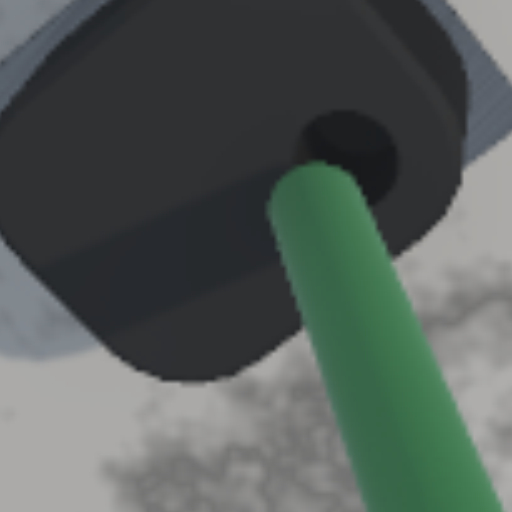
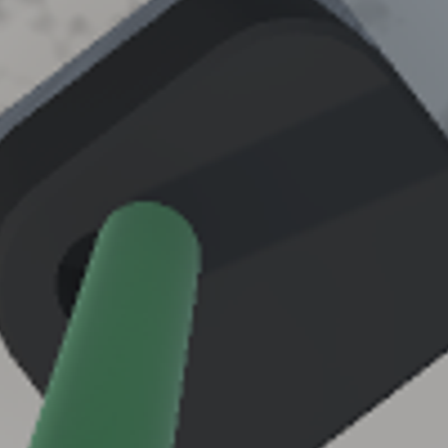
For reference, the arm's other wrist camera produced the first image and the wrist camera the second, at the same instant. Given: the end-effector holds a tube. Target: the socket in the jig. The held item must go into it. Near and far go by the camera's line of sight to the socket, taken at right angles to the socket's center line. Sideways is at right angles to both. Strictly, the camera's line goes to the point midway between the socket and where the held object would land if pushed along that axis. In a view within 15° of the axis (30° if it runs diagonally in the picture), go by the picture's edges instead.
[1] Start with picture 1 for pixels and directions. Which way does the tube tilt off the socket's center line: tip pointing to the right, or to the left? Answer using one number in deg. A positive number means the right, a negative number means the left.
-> -13

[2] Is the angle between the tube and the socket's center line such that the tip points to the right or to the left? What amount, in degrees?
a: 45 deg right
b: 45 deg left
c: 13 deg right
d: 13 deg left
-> d

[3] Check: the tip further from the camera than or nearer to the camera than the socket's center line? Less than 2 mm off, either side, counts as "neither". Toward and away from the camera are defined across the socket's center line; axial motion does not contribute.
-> Further

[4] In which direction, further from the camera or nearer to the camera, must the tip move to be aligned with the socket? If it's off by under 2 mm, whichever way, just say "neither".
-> Nearer
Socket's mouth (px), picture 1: (345, 161)
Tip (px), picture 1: (316, 208)
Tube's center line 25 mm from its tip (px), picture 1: (353, 304)
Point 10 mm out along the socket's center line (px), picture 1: (337, 193)
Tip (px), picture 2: (148, 253)
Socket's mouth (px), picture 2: (112, 284)
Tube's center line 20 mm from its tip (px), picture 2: (130, 326)
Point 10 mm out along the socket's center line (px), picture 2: (127, 324)
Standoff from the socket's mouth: 3 mm
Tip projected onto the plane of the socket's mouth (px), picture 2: (143, 242)
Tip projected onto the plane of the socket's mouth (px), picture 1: (318, 199)

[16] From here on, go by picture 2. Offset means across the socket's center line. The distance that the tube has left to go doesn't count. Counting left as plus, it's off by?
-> -4 mm

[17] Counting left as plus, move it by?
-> 4 mm
